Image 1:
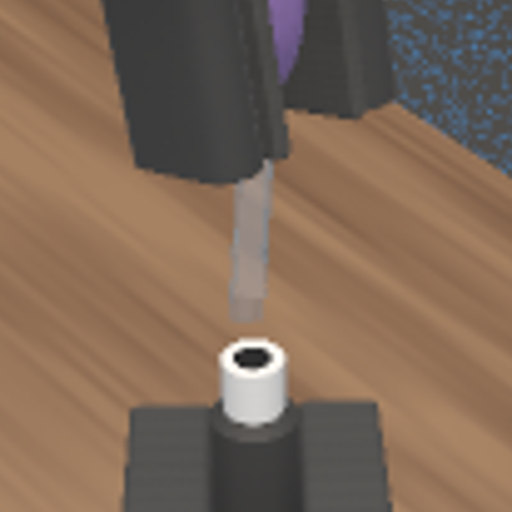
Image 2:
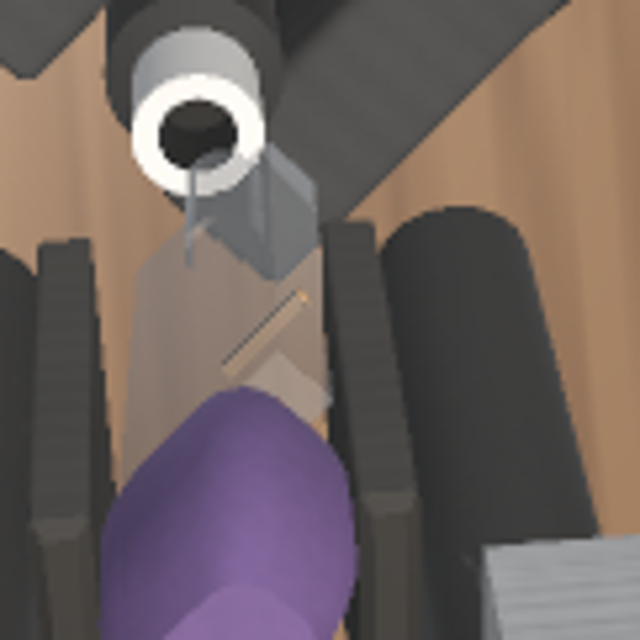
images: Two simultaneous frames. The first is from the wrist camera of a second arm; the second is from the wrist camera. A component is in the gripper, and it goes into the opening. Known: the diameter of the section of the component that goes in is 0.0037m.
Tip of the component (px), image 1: (245, 314)
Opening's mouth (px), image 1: (252, 358)
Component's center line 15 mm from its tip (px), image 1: (253, 190)
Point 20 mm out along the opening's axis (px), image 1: (248, 196)
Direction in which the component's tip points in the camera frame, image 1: [-0.06, 0.80, 0.60]
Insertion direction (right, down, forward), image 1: [0.02, 0.82, 0.58]
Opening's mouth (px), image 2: (198, 135)
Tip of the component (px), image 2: (224, 184)
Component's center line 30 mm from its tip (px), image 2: (225, 487)
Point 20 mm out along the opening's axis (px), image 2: (209, 326)
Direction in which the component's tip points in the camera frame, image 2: [-0.06, -0.28, 0.96]
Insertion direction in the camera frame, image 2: [-0.09, -0.35, 0.93]
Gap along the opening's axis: 6.5 mm
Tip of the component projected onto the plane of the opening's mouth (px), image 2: (219, 129)
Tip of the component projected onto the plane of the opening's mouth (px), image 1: (247, 363)

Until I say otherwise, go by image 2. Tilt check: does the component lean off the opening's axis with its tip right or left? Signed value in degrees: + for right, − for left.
2

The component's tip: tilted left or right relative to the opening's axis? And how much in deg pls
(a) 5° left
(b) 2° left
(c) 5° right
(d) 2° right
d

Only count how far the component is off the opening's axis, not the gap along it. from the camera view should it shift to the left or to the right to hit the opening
to the left

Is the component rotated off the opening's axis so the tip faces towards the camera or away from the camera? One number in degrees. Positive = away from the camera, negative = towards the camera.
4

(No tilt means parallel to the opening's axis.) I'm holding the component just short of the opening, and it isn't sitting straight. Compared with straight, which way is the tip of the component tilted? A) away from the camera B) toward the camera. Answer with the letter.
A

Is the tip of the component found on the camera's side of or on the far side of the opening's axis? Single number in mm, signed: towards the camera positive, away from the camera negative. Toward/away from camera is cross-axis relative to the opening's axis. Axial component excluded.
0.2

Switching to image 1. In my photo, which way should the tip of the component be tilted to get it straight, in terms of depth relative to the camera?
Toward the camera

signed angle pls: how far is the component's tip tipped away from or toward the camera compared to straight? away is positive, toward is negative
+2°
